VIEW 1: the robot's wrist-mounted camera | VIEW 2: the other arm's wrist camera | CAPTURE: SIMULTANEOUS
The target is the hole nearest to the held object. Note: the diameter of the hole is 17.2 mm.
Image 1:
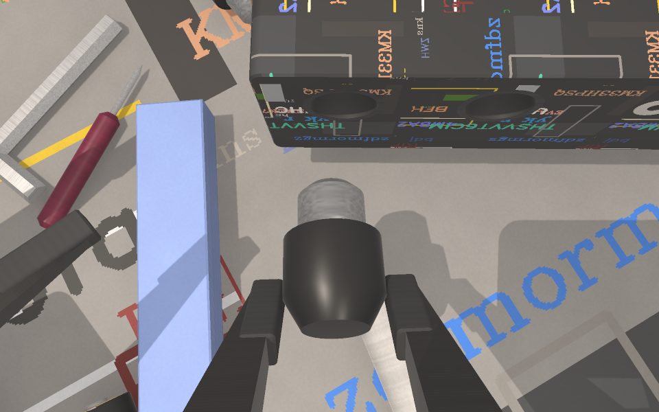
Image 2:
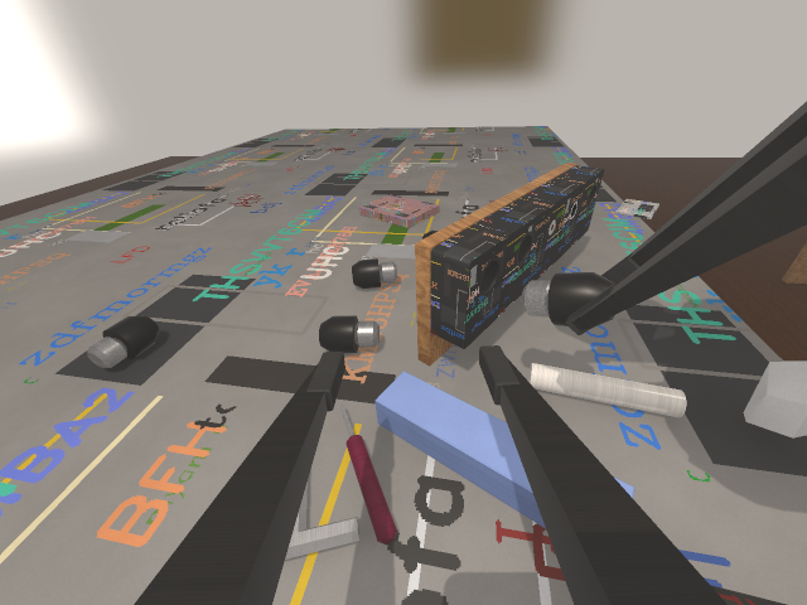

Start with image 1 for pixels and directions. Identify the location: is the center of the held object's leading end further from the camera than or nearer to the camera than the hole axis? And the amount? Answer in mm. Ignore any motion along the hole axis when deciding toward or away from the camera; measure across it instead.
3 mm further
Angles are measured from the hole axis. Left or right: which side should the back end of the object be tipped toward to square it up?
Left
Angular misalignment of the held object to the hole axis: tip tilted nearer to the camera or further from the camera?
further
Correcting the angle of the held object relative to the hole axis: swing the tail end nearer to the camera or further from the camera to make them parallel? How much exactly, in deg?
19° further
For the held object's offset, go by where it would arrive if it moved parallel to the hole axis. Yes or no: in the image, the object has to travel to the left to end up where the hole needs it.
No
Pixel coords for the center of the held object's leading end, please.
x=330, y=190
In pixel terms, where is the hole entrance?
x=343, y=106
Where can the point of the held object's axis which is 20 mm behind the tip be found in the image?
x=333, y=264
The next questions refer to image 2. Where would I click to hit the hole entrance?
x=490, y=276
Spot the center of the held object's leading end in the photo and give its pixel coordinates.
x=526, y=297
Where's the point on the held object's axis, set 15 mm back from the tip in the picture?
x=560, y=299
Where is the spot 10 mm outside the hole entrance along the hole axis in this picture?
x=508, y=282
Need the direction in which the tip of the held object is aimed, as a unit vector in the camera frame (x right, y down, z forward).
[-0.73, -0.04, 0.68]
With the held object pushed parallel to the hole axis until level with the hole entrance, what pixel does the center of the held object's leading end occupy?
x=486, y=283
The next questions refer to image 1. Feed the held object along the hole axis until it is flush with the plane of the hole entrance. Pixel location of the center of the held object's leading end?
x=331, y=110
